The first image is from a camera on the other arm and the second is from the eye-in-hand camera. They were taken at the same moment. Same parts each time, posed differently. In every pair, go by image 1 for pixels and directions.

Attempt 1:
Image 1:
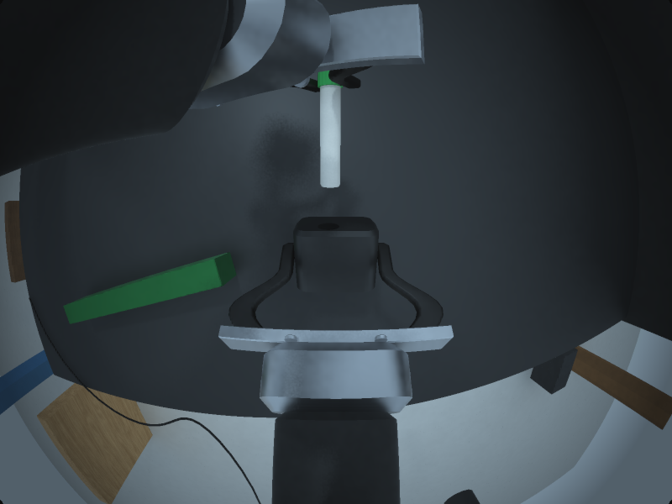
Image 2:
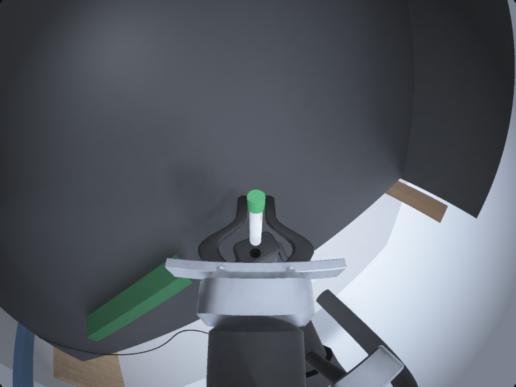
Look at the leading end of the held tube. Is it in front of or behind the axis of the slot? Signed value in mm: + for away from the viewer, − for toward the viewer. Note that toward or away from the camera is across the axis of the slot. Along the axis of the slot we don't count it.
1.9
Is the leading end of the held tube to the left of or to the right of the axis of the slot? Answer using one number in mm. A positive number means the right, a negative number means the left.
1.0
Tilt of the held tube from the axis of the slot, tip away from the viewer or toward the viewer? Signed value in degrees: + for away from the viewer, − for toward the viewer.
0
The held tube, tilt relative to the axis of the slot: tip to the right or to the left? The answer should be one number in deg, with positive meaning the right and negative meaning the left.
0
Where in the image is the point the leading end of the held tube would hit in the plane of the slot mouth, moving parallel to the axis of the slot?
(330, 225)

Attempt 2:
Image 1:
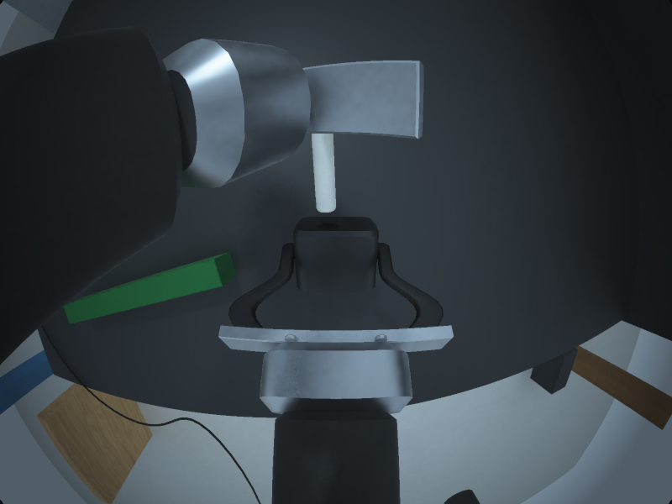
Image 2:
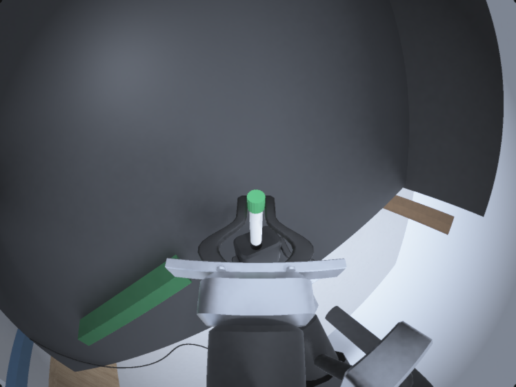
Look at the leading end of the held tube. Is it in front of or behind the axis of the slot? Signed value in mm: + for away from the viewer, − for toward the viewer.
-1.8
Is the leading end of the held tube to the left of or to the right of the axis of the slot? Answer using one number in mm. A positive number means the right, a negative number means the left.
-0.9
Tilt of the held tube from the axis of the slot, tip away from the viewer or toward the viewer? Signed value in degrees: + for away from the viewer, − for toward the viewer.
8
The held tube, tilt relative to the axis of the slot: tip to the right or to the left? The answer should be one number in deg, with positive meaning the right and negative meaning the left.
2
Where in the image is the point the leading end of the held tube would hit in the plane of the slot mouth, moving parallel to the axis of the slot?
(326, 227)

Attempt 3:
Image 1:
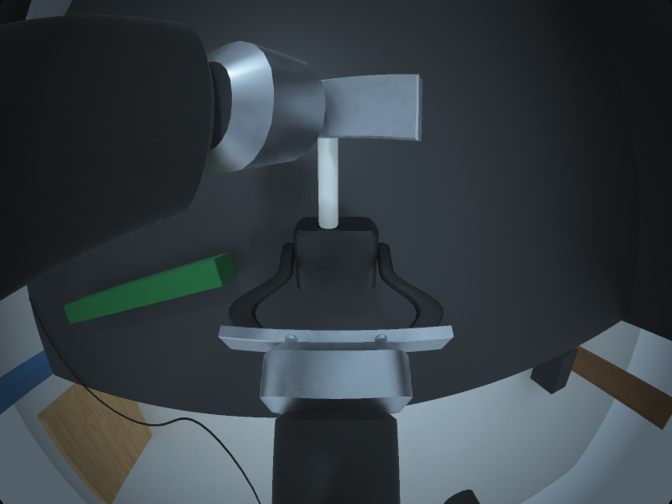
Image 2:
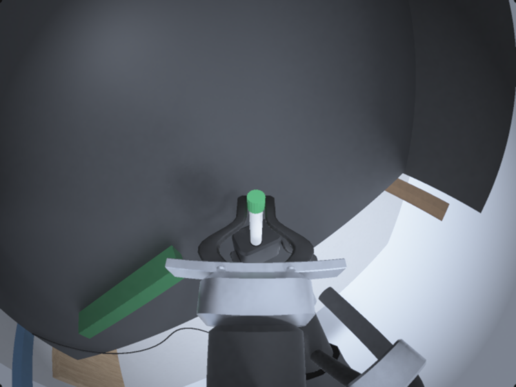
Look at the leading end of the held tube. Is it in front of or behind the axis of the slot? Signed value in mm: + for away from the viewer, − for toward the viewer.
0.0
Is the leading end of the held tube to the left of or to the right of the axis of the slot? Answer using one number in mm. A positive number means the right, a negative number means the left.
0.0
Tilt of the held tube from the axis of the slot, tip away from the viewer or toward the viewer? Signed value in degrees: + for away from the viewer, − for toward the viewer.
0
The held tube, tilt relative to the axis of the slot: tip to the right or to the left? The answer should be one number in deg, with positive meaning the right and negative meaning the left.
0
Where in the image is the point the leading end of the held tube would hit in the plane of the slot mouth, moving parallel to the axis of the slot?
(328, 226)
